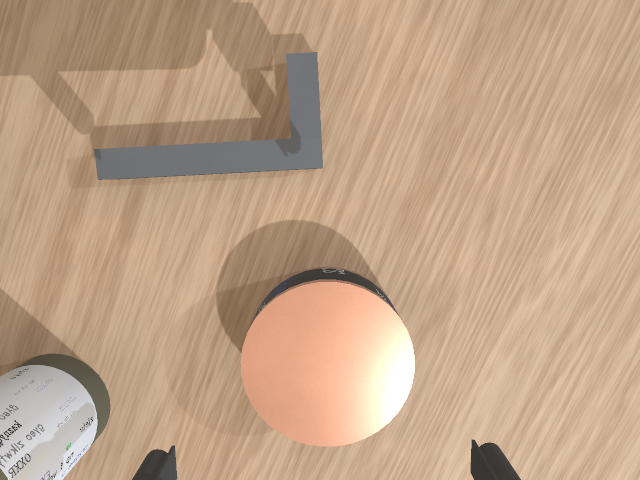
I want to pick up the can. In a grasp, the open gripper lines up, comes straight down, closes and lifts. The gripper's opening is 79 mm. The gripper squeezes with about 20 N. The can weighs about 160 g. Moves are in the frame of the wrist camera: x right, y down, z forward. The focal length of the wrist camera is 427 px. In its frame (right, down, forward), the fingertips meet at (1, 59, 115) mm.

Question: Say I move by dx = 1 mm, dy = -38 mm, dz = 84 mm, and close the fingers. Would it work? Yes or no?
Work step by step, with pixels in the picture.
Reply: Open fingertips: (240, 285) and (410, 281)
Their height above the table: 39 mm
Way in: clear.
Between the pads: nothing. They close 4 mm short of it.
Answer: No
